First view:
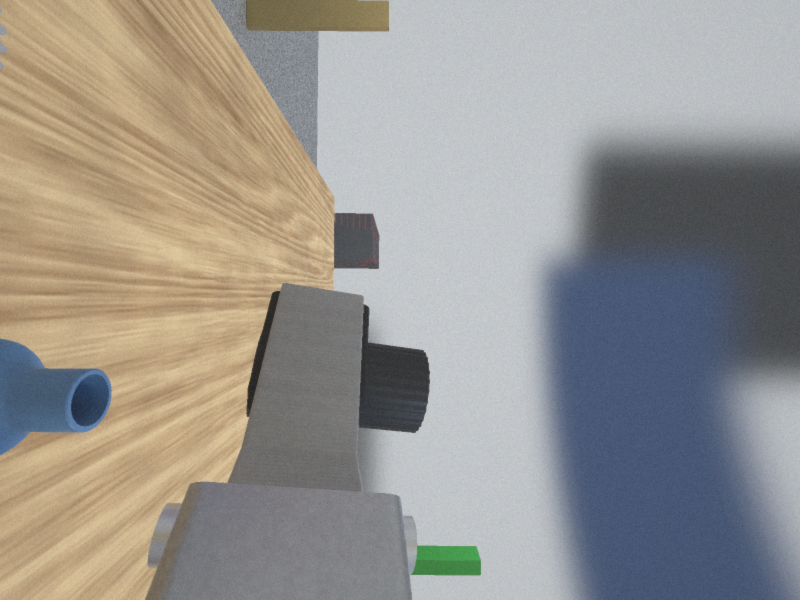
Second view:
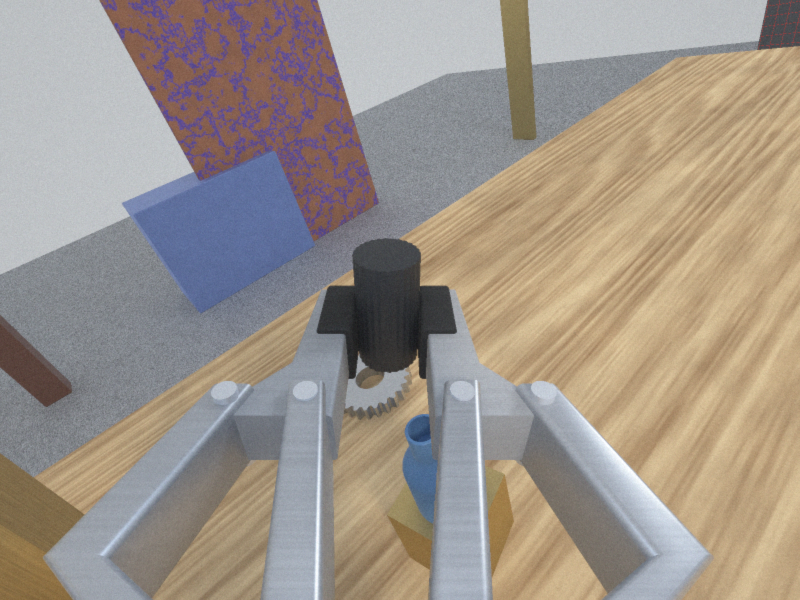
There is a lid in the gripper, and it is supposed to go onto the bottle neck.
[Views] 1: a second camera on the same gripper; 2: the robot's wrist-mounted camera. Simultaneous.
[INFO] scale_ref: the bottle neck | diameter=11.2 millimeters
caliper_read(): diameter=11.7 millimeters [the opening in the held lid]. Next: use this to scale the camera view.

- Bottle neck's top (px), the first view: (91, 399)
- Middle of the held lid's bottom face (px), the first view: (256, 371)
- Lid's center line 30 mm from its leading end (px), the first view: (413, 389)
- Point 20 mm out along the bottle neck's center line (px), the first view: (201, 400)
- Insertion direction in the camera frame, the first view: [-1.00, -0.01, 0.00]
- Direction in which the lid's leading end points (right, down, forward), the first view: [-0.97, -0.16, -0.20]
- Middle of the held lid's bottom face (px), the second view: (388, 351)
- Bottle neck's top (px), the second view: (422, 428)
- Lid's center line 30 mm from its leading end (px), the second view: (386, 256)
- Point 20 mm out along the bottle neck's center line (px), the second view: (406, 385)
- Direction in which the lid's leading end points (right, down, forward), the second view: [0.00, 0.83, 0.56]
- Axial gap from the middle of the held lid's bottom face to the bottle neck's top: 29.5 mm
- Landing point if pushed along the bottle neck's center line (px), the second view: (413, 417)
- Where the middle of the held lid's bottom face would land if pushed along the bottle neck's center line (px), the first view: (95, 370)

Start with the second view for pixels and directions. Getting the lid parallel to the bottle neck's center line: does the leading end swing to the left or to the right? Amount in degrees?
Right, 14 degrees

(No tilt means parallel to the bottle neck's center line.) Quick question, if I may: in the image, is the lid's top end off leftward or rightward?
It is off 14° rightward.

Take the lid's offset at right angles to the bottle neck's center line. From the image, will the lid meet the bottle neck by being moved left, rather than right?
No

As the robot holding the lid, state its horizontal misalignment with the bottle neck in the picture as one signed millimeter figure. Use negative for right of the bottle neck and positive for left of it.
+1.4 mm

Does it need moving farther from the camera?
No.
